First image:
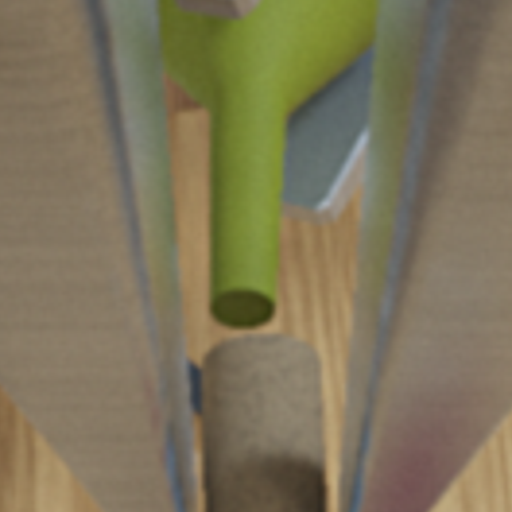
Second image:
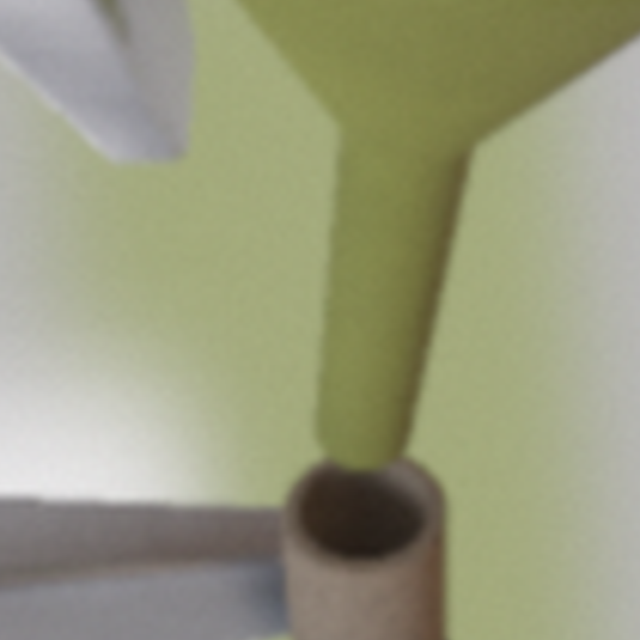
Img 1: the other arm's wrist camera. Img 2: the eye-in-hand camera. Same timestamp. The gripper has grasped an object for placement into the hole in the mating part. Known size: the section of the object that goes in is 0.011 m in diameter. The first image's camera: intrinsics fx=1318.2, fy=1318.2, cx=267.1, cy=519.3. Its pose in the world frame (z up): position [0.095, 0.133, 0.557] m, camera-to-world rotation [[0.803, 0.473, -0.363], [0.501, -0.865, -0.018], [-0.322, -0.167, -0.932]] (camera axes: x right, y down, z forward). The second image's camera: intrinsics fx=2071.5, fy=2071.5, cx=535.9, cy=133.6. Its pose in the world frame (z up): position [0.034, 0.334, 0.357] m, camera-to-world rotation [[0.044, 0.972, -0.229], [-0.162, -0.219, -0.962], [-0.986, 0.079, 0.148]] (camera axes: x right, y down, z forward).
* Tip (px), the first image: (242,309)
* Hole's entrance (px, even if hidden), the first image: (261,361)
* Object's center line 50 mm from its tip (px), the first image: (250,40)
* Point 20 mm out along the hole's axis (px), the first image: (257,228)
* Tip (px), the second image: (362,431)
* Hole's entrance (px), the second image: (364,508)
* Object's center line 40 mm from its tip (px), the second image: (414,89)
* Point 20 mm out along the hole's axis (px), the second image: (358,356)
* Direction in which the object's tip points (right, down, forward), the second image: [-0.15, 0.75, 0.64]
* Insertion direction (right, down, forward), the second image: [-0.03, 0.76, 0.64]
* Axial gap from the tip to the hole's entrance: 7.9 mm
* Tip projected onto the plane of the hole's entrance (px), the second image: (365,489)
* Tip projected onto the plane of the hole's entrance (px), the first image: (243,363)

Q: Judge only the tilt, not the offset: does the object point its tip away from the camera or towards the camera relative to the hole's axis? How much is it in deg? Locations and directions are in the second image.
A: Away, 1°

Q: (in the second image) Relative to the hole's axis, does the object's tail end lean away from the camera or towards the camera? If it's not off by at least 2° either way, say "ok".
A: ok

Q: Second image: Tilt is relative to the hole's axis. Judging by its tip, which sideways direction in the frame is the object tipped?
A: Left

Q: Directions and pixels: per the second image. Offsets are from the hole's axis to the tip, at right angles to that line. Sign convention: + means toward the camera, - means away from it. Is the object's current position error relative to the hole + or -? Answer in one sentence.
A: The error is -.

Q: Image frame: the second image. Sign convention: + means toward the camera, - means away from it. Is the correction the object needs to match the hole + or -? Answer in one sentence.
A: The correction is +.

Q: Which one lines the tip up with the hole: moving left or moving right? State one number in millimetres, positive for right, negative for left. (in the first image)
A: 2.2
